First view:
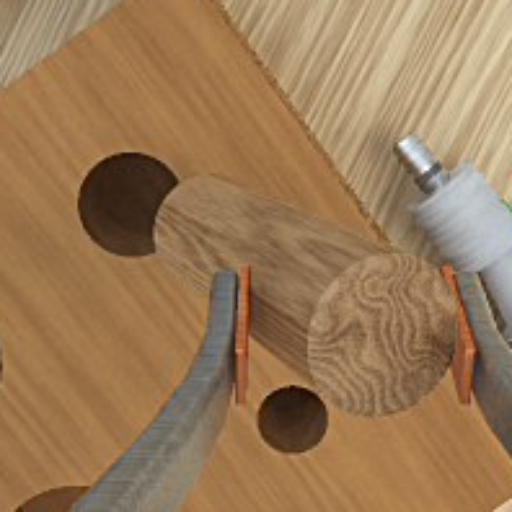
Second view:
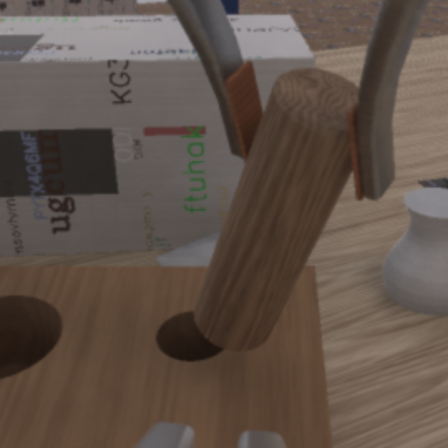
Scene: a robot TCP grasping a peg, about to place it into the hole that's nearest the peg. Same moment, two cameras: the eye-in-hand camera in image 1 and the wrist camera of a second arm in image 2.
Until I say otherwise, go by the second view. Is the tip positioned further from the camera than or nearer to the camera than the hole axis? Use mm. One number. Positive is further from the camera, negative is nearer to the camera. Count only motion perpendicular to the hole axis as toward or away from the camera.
-13.5

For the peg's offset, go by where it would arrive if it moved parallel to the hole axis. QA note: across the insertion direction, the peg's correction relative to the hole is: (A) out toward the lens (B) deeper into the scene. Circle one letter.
B

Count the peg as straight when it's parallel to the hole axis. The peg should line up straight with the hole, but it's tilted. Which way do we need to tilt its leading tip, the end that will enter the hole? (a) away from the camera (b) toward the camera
b

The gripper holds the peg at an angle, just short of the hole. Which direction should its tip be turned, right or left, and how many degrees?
Right, 15 degrees
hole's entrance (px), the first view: [131, 205]
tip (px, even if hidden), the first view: [207, 228]
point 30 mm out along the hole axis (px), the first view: [113, 230]
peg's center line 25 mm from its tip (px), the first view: [247, 253]
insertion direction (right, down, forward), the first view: [-0.02, -0.18, 0.98]
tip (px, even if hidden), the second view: [232, 319]
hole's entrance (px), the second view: [194, 335]
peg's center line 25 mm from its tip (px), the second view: [255, 265]
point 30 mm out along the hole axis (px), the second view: [188, 259]
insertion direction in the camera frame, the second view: [-0.01, 0.85, 0.53]
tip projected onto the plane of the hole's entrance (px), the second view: [233, 361]
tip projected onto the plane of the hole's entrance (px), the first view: [210, 214]

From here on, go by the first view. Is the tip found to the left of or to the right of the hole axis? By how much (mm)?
17.9 mm right

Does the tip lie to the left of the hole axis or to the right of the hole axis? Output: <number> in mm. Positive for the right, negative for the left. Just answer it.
+17.9
